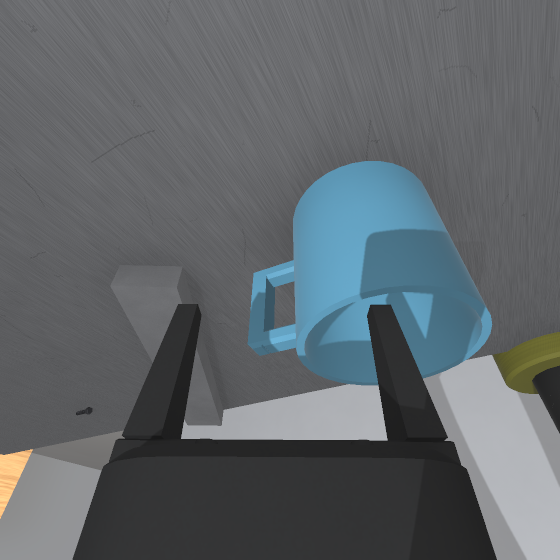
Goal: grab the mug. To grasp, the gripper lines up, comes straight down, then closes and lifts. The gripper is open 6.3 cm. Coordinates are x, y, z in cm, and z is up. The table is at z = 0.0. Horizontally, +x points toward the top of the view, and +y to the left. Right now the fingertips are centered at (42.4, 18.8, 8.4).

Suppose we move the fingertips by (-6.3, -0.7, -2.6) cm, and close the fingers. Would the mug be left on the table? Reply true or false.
true

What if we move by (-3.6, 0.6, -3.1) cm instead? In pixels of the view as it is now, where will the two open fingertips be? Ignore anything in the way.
(210, 303) and (331, 303)

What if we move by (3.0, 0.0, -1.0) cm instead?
(188, 228) and (382, 227)

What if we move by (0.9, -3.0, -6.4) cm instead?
(280, 191) and (412, 191)
